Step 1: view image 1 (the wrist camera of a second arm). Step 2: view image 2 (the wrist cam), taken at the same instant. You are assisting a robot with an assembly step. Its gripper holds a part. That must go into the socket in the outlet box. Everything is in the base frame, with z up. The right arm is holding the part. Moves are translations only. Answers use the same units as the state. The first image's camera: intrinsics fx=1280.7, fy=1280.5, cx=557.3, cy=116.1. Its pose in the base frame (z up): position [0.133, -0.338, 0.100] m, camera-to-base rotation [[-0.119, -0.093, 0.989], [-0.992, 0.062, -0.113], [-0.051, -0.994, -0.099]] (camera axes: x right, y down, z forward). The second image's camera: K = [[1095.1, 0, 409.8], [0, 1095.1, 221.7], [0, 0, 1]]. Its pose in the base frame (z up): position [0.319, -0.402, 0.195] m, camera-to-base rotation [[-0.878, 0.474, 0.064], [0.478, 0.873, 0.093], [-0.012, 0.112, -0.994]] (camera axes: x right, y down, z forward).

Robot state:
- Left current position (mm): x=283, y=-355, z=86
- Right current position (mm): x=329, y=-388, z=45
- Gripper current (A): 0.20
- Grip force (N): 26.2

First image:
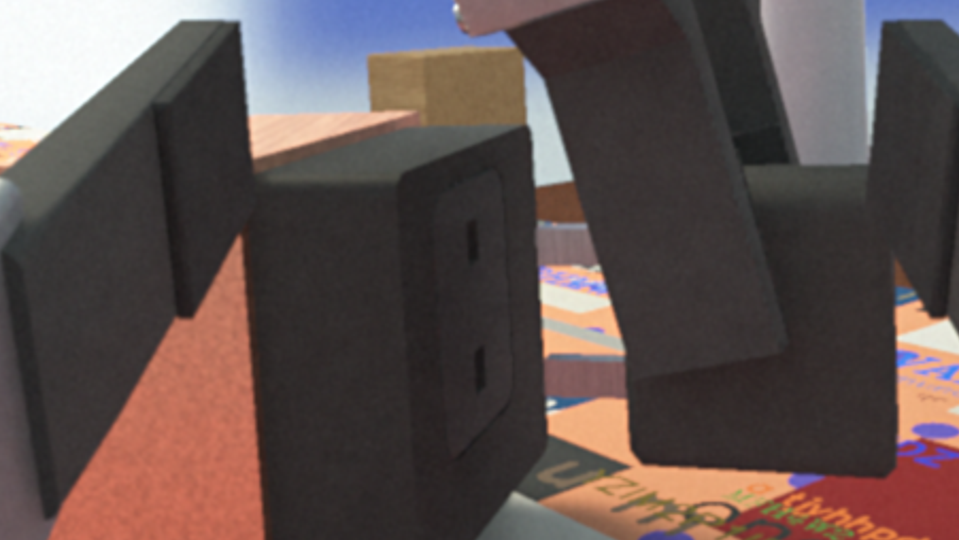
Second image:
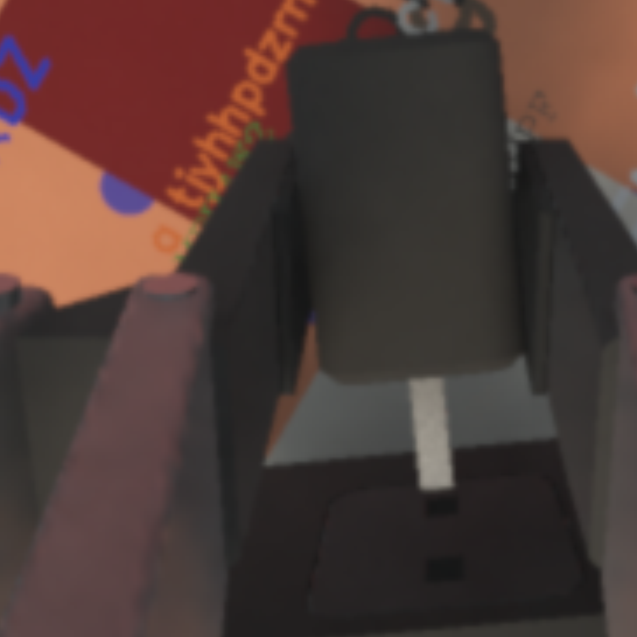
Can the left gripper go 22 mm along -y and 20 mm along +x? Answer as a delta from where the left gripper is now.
x=20, y=-22, z=0
